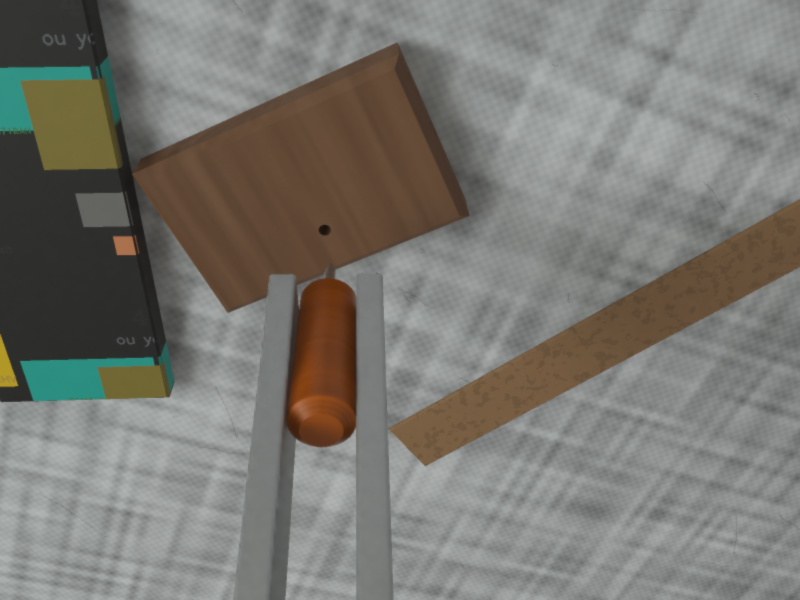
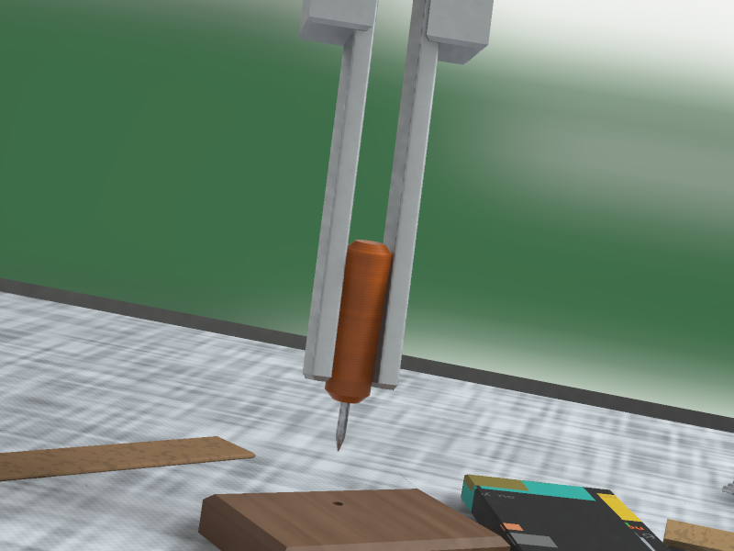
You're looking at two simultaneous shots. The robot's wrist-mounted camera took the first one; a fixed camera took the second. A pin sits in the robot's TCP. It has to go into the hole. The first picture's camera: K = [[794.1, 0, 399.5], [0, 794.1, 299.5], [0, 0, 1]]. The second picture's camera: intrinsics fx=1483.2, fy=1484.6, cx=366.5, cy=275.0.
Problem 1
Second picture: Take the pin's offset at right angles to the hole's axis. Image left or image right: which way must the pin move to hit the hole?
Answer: Image right
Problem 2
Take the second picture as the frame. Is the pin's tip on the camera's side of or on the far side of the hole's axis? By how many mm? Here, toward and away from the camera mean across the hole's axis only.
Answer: Far side, 1 mm
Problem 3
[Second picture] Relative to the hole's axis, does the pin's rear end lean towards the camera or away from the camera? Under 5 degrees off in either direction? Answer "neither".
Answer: neither
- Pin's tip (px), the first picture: (331, 262)
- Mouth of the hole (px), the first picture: (324, 230)
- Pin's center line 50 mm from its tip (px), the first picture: (321, 430)
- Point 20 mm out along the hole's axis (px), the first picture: (321, 278)
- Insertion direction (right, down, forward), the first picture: [-0.04, -0.55, 0.83]
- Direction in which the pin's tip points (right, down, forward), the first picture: [-0.04, -0.55, 0.83]
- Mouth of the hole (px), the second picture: (337, 503)
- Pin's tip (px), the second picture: (338, 451)
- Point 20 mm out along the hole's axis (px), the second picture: (350, 421)
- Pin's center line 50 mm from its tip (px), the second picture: (370, 243)
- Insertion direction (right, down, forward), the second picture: [-0.15, 0.98, 0.14]
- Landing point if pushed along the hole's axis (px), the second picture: (330, 501)
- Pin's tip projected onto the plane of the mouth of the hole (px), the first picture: (332, 233)
